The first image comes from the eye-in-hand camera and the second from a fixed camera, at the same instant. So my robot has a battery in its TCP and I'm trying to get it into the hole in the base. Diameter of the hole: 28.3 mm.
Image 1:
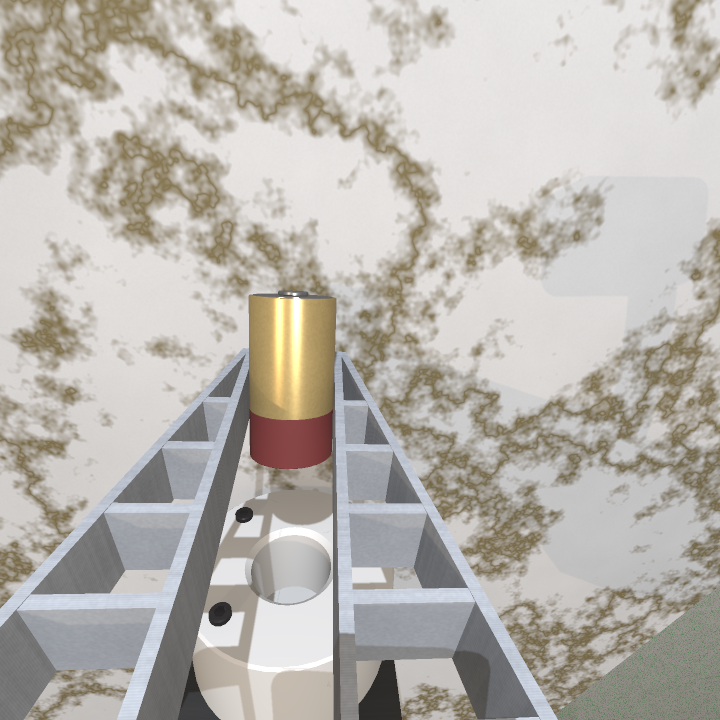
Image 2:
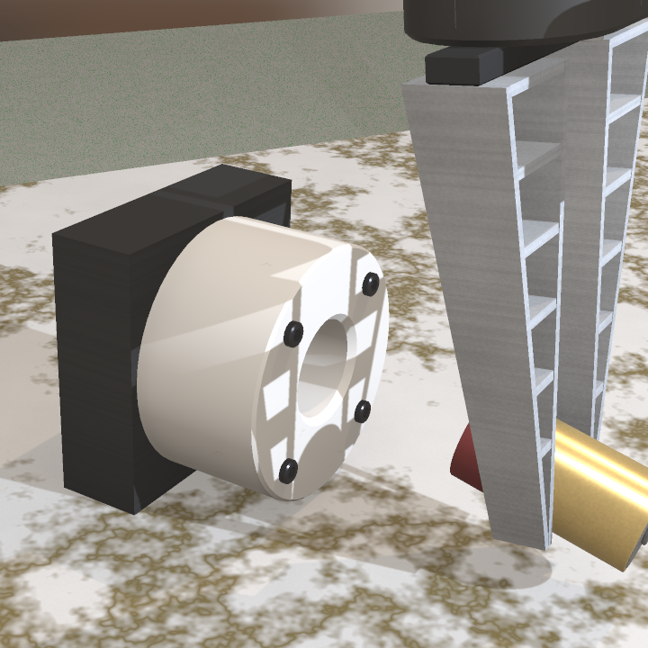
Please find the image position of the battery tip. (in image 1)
[291, 452]
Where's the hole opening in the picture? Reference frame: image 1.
[291, 562]
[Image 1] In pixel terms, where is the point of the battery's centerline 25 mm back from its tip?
[292, 376]
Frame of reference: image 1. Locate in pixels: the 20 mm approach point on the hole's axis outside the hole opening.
[291, 520]
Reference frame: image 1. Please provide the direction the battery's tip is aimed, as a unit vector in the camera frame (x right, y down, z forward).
[-0.04, 0.98, 0.19]
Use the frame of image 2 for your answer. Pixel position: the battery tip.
[474, 430]
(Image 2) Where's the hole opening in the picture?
[328, 370]
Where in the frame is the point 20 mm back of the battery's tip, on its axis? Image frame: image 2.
[542, 468]
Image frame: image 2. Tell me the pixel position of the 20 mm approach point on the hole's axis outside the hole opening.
[392, 389]
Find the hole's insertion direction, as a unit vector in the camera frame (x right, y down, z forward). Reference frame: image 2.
[-0.86, -0.25, 0.45]
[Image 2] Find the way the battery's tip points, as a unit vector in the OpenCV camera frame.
[-0.83, -0.45, 0.33]
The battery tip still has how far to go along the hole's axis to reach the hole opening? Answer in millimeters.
44.5 mm
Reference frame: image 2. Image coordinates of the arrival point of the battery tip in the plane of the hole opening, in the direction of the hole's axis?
[328, 385]
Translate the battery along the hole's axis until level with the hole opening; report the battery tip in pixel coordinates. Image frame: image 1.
[291, 551]
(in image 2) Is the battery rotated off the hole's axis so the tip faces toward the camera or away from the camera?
Toward
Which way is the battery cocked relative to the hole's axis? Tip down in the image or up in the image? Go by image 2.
Up
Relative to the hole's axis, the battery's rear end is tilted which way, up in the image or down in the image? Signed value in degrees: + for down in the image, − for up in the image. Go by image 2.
12
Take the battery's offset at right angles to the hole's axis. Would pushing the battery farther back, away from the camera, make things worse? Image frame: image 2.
Yes
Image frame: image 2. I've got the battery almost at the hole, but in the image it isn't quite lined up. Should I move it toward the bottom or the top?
top
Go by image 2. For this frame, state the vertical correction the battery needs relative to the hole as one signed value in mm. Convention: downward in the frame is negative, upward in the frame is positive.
+4.0 mm
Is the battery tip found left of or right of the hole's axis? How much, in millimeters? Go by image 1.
0.0 mm
